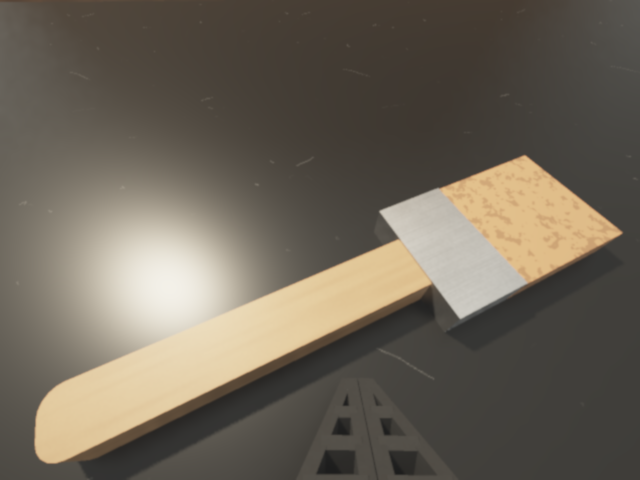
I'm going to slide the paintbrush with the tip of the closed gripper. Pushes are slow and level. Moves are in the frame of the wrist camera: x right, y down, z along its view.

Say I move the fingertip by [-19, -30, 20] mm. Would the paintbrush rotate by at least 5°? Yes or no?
Yes

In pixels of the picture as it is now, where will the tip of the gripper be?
[293, 270]

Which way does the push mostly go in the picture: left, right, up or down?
up

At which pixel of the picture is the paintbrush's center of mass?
[406, 270]

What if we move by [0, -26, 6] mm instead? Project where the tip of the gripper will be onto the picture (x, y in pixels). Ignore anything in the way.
[353, 289]

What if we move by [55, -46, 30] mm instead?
[494, 226]

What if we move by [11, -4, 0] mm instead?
[395, 374]
